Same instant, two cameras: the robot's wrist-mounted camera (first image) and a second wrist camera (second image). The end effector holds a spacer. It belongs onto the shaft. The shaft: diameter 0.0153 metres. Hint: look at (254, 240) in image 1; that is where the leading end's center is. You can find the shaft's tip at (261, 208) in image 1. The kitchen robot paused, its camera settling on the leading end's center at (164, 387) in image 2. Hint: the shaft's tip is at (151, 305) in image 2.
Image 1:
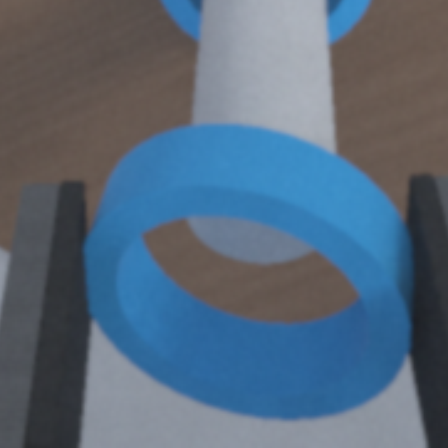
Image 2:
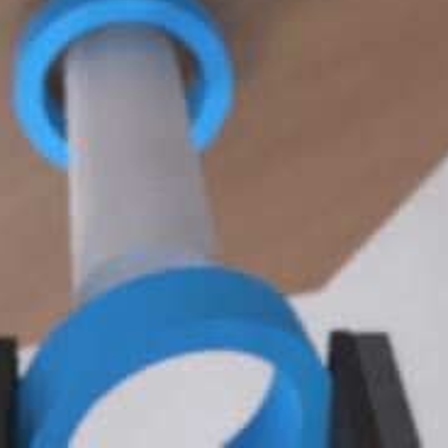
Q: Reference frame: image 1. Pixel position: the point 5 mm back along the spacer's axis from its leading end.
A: (244, 289)
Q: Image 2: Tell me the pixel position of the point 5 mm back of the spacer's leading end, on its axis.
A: (179, 430)
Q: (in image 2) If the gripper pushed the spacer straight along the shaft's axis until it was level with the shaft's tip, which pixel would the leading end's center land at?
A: (157, 331)
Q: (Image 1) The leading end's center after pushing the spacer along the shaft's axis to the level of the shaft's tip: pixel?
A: (255, 181)
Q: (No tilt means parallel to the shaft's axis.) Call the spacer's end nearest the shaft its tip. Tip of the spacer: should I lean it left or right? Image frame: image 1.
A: Left.
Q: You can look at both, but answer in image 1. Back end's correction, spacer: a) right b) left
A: a
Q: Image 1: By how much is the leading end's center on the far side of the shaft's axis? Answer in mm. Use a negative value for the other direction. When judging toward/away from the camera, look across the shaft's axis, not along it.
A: -4
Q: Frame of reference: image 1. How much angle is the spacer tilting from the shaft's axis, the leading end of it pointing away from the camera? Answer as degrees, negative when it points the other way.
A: -2
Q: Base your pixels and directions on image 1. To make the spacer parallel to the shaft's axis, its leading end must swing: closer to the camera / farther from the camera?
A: Farther
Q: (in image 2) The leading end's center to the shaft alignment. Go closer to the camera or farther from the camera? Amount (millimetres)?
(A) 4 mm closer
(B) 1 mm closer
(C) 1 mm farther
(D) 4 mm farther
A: A
